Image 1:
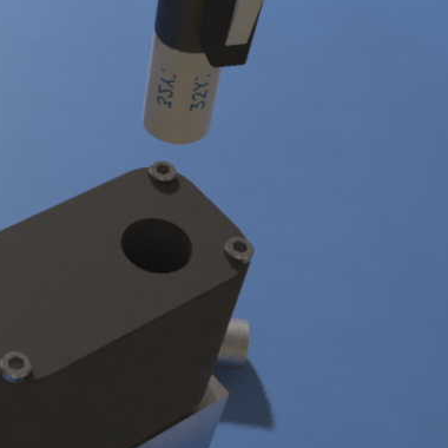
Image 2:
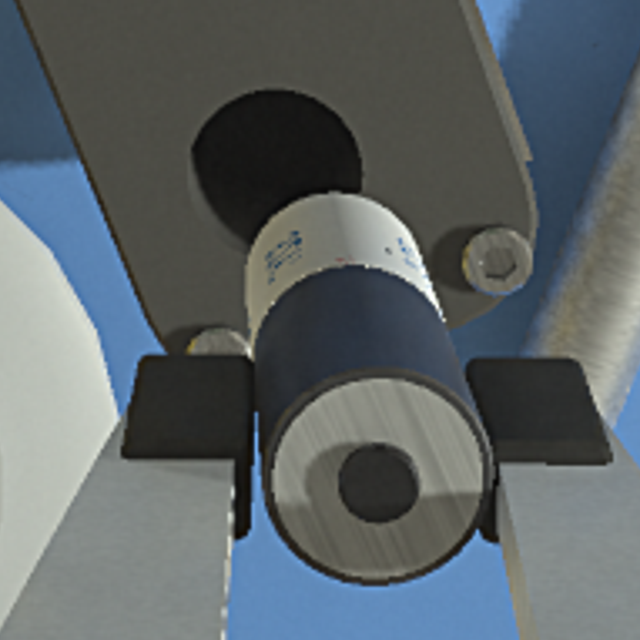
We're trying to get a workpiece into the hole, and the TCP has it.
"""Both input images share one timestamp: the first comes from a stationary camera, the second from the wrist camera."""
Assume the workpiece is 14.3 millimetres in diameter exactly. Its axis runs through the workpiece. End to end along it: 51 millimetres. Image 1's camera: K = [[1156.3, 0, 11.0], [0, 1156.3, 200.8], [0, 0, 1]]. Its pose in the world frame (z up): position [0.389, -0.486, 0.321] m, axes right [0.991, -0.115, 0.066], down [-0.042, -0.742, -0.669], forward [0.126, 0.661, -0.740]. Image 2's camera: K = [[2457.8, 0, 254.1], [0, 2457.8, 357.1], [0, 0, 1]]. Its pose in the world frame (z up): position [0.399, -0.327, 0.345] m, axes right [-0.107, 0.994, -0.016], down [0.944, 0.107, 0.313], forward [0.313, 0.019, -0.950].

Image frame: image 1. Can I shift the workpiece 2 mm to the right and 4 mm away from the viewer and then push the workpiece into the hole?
Not yet. That move goes the wrong way. Tilt the workpiece's tail end 3° to the right, pivoting on its leading end. Shift the workpiece 2 mm to the right and 4 mm toward the viewer. Then guide it straight in.
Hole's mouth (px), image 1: [156, 245]
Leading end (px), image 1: [175, 122]
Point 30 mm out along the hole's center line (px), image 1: [179, 153]
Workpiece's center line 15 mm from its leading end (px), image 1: [184, 66]
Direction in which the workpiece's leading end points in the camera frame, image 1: [-0.02, 0.69, 0.72]
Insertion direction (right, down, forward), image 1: [-0.07, 0.67, 0.74]
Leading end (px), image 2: [333, 278]
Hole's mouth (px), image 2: [274, 175]
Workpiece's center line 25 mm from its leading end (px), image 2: [352, 365]
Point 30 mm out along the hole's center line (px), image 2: [272, 263]
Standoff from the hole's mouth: 34 mm
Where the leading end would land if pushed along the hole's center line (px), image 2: [328, 175]
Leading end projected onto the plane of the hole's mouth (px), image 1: [150, 228]
